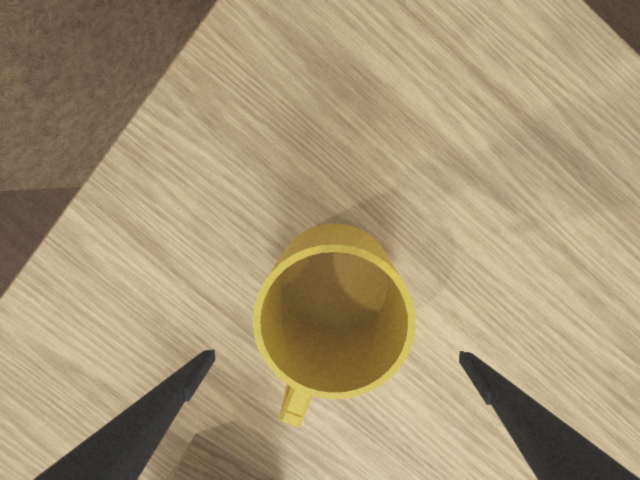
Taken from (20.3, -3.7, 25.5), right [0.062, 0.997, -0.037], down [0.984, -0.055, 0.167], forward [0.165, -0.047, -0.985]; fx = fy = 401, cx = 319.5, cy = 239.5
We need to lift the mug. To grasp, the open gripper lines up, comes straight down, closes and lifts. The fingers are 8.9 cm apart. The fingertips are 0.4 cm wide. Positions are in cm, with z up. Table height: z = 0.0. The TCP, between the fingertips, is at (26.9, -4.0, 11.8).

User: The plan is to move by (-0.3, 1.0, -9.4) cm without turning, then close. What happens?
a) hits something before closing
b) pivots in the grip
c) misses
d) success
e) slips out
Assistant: a

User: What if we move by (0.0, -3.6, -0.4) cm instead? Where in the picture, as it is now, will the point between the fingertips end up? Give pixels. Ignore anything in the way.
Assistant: (240, 354)

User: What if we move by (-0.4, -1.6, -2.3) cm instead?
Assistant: (296, 323)

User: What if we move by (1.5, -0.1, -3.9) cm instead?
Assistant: (334, 347)

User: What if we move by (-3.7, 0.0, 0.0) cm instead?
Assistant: (329, 257)

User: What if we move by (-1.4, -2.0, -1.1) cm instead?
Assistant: (282, 310)

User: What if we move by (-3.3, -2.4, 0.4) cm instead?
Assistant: (261, 274)
